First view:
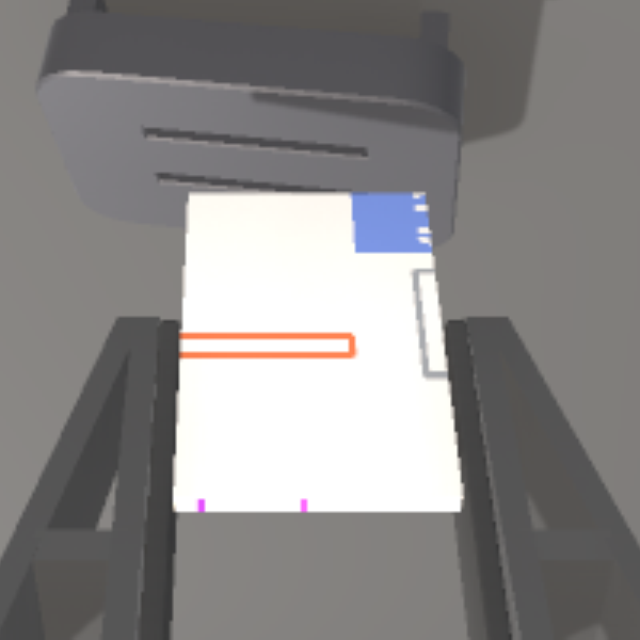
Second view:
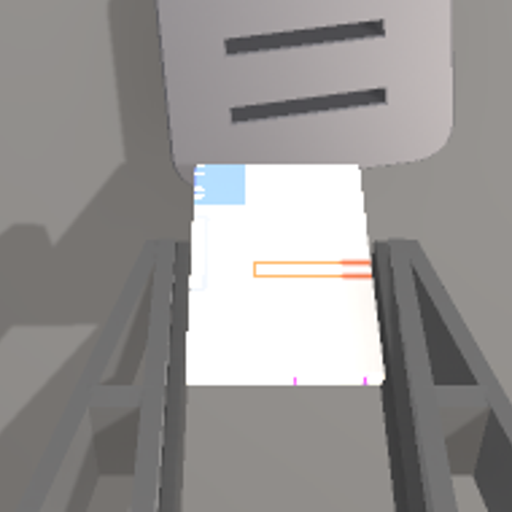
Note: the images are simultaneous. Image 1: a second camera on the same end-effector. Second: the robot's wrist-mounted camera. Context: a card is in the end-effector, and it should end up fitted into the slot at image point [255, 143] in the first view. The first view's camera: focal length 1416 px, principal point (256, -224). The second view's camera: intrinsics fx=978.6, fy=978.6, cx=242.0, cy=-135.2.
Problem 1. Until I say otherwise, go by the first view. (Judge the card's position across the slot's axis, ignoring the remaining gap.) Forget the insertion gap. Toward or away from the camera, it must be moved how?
Away from the camera
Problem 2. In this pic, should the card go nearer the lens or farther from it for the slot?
Farther
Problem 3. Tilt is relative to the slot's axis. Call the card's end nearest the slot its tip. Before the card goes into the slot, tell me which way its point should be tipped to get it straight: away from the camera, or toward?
Toward
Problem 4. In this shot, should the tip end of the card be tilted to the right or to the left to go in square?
It should be tilted to the right.
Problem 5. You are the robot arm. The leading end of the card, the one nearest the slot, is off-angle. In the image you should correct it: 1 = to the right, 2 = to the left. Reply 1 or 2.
1
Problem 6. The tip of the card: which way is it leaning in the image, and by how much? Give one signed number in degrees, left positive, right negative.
6°
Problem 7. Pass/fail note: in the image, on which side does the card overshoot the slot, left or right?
Right
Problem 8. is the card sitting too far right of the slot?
yes
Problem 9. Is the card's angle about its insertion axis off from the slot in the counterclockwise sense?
No.
